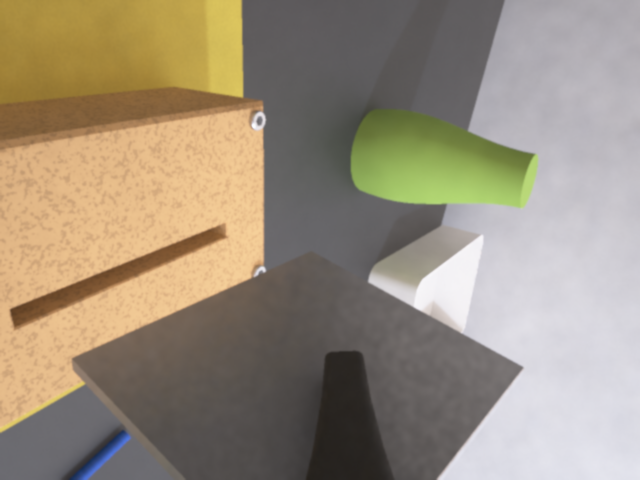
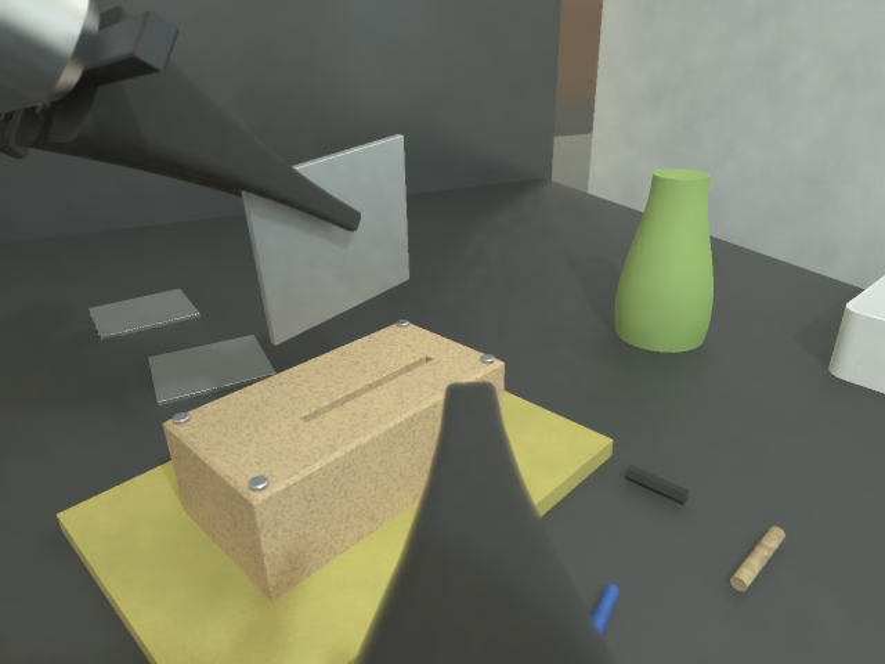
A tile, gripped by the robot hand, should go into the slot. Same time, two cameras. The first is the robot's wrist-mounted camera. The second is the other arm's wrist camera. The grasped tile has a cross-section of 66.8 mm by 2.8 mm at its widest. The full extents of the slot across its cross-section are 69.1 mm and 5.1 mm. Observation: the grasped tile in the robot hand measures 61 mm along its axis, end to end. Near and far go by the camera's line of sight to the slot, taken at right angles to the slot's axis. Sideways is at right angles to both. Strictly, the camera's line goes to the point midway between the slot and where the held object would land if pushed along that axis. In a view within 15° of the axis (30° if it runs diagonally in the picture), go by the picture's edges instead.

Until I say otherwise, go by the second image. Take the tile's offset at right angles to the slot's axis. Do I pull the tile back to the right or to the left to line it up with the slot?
right
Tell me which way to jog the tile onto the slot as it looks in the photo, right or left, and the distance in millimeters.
Right, 7.8 millimeters
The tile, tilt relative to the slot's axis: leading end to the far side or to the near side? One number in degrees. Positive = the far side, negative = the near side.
9
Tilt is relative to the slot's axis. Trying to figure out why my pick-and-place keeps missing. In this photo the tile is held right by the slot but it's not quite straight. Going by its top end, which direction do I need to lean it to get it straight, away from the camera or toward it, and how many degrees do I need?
Away from the camera, 9°
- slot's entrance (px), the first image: (139, 266)
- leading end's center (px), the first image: (215, 298)
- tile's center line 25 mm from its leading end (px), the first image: (293, 353)
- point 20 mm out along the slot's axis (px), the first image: (189, 288)
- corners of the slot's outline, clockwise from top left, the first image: (10, 309), (226, 222), (227, 236), (15, 328)
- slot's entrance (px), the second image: (371, 385)
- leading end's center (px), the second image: (345, 308)
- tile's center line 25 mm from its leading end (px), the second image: (339, 252)
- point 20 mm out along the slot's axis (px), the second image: (368, 343)
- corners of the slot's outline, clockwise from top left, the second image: (298, 417), (425, 354), (433, 358), (306, 422)
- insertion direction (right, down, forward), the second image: [0.02, 0.90, 0.43]
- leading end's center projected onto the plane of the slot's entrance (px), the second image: (352, 386)
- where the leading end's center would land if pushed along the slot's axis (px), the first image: (119, 255)
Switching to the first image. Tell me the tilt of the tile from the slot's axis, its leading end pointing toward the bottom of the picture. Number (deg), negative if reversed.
-9
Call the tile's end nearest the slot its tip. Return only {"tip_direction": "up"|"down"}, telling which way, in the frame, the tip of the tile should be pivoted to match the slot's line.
{"tip_direction": "down"}
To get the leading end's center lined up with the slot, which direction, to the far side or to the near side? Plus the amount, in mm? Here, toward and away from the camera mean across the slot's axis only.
far side, 7.9 mm
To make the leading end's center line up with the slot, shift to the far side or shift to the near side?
far side
